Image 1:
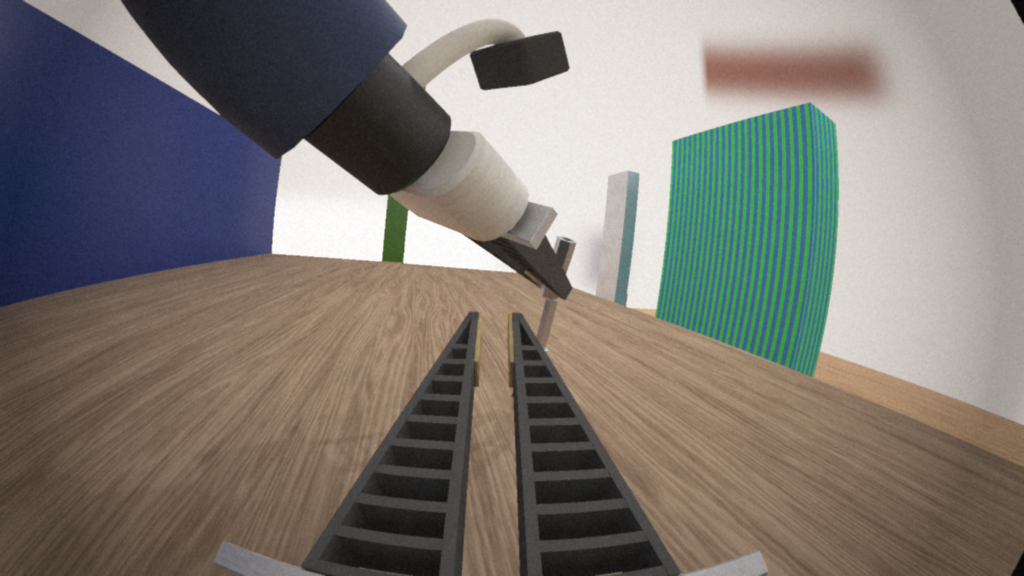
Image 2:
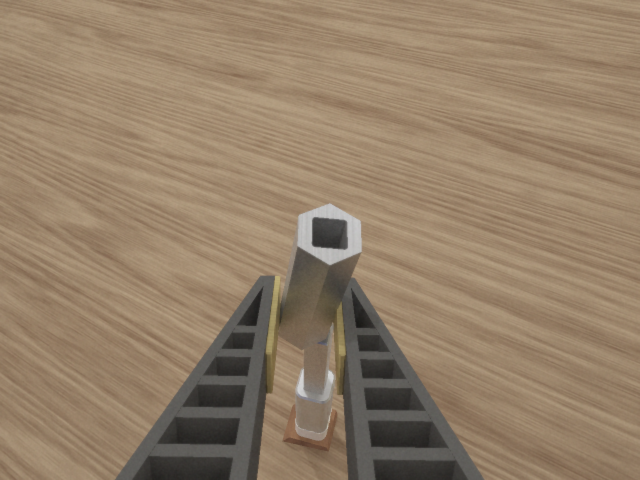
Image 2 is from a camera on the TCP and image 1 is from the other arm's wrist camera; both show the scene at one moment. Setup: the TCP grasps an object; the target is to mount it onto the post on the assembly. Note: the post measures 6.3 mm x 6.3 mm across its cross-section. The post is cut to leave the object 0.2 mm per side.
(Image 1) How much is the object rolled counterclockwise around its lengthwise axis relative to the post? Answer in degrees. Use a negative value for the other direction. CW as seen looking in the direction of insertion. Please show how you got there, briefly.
Across its leading end, its midline runs from (542, 291) to (554, 299)
Matched to the post, that would run from (544, 291) to (553, 299)
So it's rolled about 14° counterclockwise
Answer: 14

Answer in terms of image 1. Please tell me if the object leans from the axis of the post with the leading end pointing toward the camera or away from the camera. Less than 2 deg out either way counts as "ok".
away

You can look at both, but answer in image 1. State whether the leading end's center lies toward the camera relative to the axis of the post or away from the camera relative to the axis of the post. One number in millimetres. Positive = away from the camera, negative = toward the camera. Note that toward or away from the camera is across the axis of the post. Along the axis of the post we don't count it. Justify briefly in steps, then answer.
Image 1: leading end at (548, 295), post at (551, 300)
Image 2: leading end at (302, 324), post at (319, 331)
Let g be the gap along the axis, d the offset away from image 1's camera, and s the offset to the right in image 1
s ≈ -2.9 mm
In image 1 it looks 2.5 mm out along the axis: 0.96 g + 0.29 d = 2.5
In image 2 it looks -4.3 mm across the axis (right is positive): -0.63 d + 0.78 s = -4.3
Solving: g = 1.6 mm, d = 3.2 mm
Answer: 3.2
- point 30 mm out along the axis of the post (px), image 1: (562, 258)
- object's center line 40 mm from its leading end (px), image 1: (566, 242)
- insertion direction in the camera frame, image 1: [-0.20, 0.94, 0.28]
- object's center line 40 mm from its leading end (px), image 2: (328, 239)
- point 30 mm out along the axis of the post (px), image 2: (323, 267)
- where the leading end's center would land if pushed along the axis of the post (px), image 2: (302, 327)
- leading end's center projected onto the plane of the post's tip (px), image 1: (548, 297)
